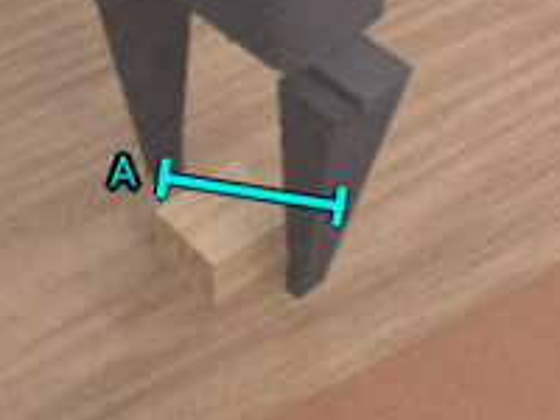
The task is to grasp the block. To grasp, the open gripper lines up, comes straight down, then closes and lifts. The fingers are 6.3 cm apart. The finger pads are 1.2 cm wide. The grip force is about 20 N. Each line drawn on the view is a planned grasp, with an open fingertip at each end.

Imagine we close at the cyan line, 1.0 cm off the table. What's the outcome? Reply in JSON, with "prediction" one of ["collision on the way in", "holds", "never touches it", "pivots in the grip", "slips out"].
{"prediction": "slips out"}
